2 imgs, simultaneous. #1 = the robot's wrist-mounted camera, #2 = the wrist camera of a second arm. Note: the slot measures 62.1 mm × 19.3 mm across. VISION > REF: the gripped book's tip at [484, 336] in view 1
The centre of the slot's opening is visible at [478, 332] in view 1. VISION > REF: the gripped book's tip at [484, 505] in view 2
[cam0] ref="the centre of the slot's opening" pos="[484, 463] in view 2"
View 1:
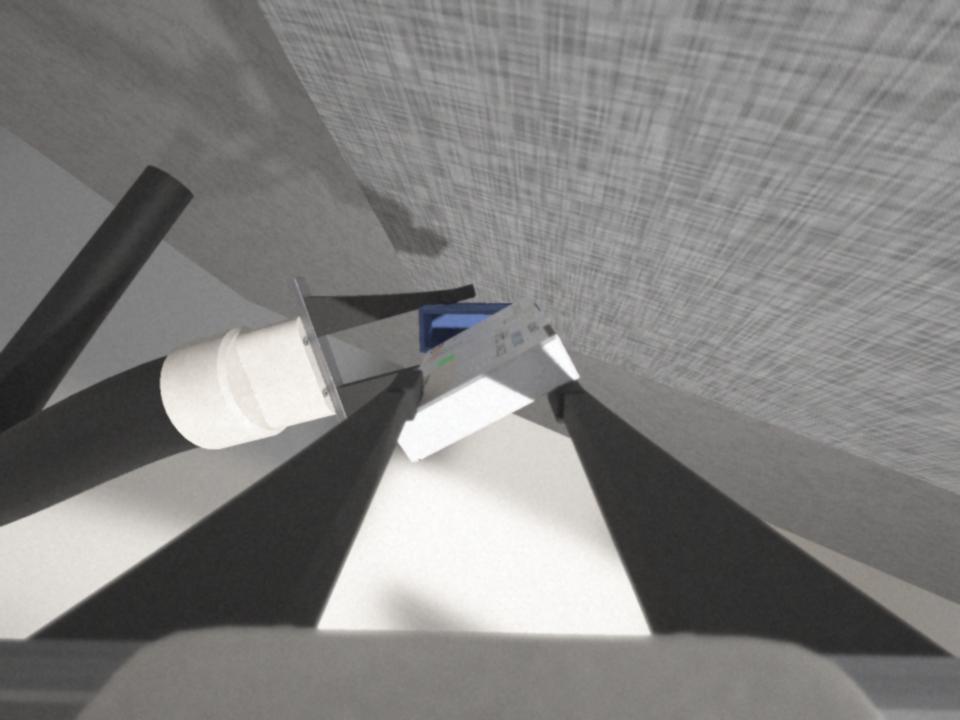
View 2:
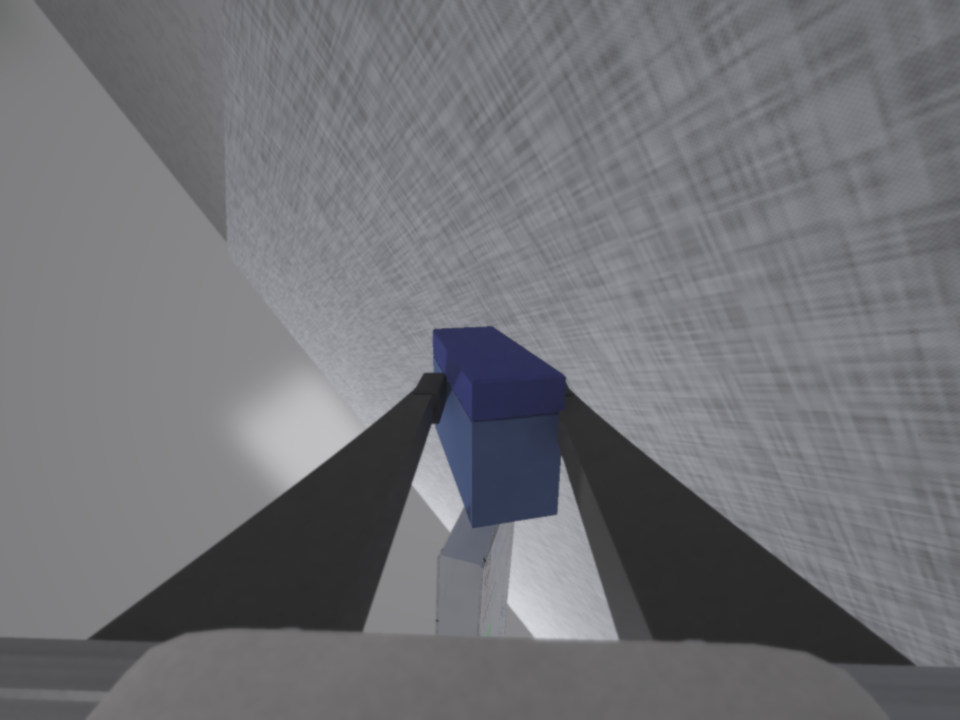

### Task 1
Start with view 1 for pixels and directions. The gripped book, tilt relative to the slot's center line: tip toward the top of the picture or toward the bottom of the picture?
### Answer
up

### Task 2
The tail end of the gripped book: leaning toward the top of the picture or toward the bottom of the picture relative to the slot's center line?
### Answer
down

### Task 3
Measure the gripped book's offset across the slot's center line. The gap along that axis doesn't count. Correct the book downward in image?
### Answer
Yes

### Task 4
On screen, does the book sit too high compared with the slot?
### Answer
Yes

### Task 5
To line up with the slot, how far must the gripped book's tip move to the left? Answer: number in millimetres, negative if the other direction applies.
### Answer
3.8

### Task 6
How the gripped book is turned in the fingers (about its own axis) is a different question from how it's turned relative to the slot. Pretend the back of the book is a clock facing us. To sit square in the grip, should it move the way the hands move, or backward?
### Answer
It should move the way the hands move, 30°.

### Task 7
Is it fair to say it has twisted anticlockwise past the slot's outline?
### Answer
Yes

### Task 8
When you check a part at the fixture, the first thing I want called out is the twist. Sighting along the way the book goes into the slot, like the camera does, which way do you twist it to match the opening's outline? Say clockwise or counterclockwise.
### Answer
clockwise

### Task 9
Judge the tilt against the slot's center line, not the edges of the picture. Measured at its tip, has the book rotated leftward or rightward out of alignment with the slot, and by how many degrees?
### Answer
Leftward, 2°

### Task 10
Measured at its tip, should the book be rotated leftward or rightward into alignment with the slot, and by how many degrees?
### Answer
Rightward, 2°
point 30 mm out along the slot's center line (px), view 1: [475, 342]
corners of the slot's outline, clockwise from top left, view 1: [423, 314], [535, 315], [534, 350], [423, 348]
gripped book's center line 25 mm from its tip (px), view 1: [483, 348]
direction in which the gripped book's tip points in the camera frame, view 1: [0.02, -0.28, 0.96]
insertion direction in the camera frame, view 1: [0.06, -0.25, 0.97]
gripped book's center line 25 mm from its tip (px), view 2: [481, 560]
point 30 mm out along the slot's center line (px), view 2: [483, 536]
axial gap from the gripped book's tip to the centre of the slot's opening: 19.5 mm
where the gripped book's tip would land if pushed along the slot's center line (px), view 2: [485, 457]
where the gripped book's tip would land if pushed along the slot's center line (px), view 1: [485, 330]
